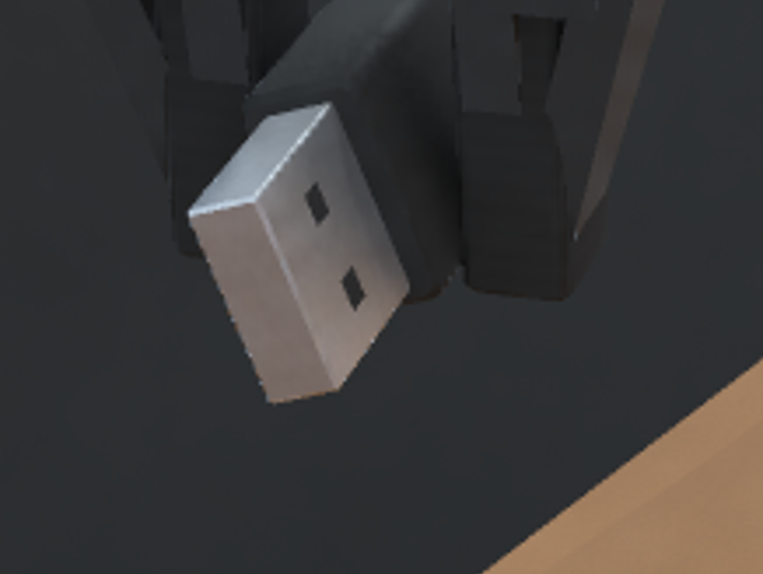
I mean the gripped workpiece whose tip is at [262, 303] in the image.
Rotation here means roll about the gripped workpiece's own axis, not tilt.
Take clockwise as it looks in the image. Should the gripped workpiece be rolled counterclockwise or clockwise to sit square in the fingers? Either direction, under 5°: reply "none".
Clockwise
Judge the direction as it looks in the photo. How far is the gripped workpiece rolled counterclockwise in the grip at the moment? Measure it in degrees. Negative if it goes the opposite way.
20
